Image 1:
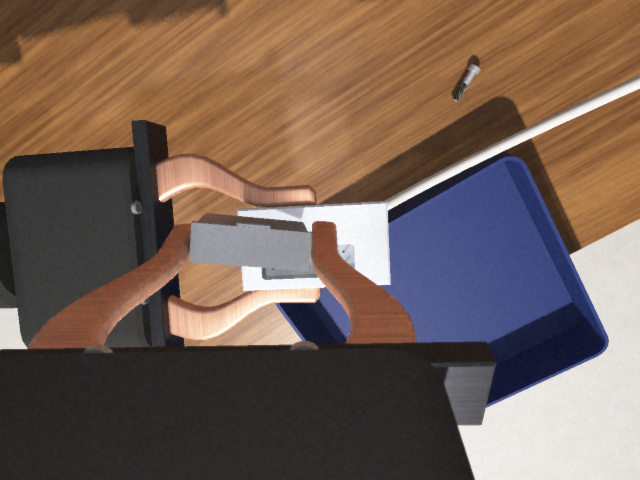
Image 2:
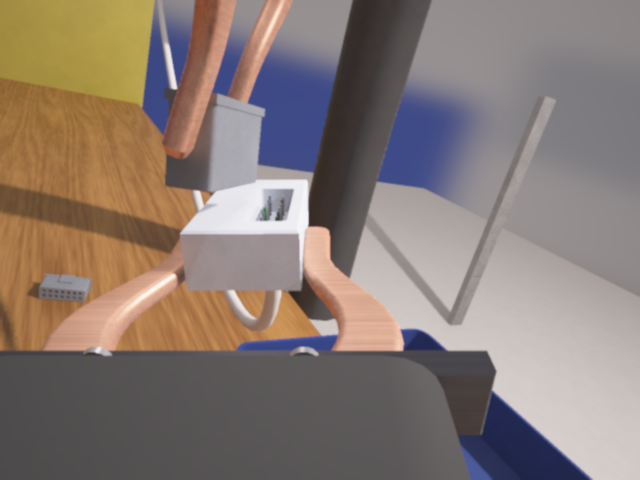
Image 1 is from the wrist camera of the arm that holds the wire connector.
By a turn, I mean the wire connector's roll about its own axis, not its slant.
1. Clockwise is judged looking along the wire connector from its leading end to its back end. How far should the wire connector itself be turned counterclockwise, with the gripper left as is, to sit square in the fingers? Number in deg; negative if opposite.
-7
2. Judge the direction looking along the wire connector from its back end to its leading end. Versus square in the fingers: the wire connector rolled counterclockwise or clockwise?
Clockwise
